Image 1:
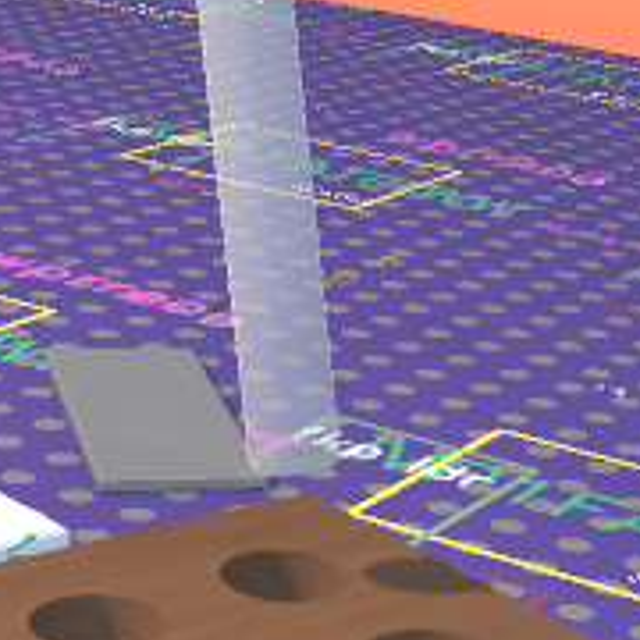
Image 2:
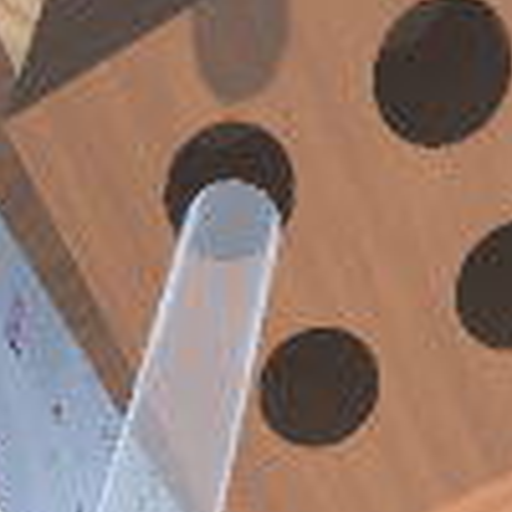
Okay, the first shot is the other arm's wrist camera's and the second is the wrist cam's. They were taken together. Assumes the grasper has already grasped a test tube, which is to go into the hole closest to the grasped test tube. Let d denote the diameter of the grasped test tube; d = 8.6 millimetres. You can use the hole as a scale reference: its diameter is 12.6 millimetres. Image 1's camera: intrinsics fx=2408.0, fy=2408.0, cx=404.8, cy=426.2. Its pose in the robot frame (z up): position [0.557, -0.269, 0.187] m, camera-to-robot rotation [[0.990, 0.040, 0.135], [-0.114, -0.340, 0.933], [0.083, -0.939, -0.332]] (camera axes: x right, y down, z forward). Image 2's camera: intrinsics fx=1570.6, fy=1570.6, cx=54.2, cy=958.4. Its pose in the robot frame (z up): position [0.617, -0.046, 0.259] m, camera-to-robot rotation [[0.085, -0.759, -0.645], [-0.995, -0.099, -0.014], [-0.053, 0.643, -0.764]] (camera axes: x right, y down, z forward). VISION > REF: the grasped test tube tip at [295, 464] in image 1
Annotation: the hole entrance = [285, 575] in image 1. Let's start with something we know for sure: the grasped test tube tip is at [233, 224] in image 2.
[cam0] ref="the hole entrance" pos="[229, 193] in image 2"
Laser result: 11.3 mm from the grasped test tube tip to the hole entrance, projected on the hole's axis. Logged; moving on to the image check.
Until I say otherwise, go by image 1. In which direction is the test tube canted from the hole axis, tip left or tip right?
right
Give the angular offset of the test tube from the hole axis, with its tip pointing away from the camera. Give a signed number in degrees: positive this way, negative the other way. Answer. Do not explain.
-6
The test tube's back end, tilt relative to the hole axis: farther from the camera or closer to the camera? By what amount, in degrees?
6° farther
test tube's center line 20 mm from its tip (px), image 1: [272, 255]
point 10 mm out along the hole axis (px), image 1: [292, 478]
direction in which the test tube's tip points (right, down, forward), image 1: [0.09, 0.97, 0.24]
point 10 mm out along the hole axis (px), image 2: [233, 222]
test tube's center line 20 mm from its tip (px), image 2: [206, 331]
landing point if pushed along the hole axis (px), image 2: [229, 190]
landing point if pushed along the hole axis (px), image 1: [287, 575]
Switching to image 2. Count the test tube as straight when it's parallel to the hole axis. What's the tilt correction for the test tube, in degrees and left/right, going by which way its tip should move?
8° left
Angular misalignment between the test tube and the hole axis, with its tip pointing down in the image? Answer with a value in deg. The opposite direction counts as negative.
-9
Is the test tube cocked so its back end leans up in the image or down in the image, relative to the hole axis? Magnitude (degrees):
9° down
